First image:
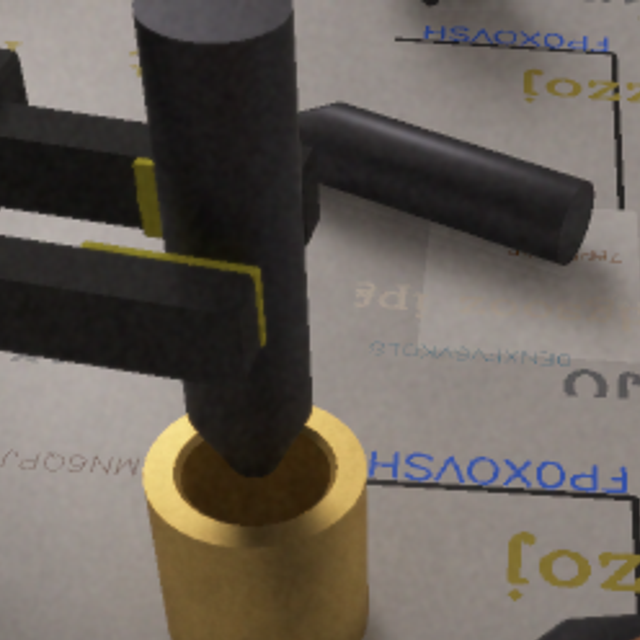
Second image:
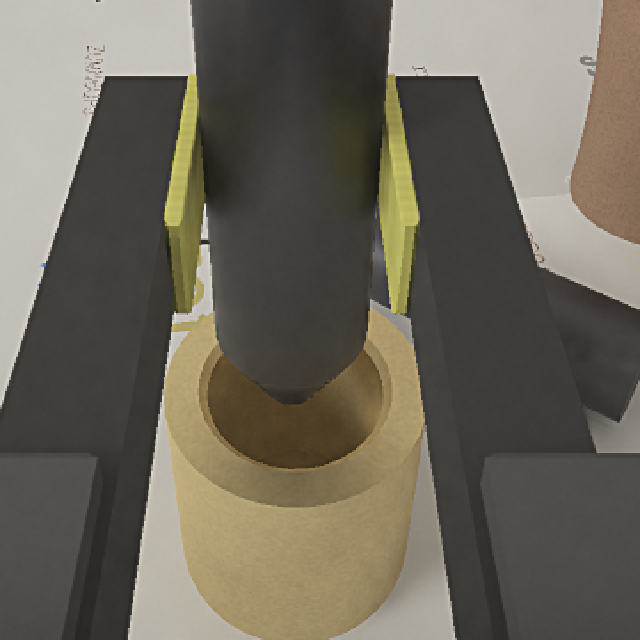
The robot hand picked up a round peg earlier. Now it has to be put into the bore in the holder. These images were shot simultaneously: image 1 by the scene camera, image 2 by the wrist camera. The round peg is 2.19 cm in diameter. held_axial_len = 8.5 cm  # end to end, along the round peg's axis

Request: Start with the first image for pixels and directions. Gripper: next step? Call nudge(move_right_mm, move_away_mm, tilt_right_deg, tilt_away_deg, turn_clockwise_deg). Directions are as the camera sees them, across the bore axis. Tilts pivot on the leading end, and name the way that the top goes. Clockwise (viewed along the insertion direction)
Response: nudge(0.0, -0.6, 0, 0, 0)
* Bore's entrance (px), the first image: [255, 468]
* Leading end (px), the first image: [254, 461]
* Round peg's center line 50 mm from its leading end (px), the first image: [233, 224]
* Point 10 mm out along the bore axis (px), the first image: [251, 426]
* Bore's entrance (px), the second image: [295, 384]
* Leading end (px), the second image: [291, 381]
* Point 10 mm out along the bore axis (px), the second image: [295, 341]
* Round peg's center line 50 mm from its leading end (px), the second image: [291, 113]
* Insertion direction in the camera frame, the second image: [0.00, 0.81, 0.59]
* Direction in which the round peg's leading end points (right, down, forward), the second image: [0.00, 0.81, 0.59]
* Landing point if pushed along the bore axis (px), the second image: [291, 385]
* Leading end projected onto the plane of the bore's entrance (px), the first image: [255, 466]

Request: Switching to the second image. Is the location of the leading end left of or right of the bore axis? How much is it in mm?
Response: Left, 1 mm

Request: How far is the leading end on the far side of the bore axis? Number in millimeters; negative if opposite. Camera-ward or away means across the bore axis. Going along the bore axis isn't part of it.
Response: 0

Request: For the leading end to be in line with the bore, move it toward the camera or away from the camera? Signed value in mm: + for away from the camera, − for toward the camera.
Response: 0
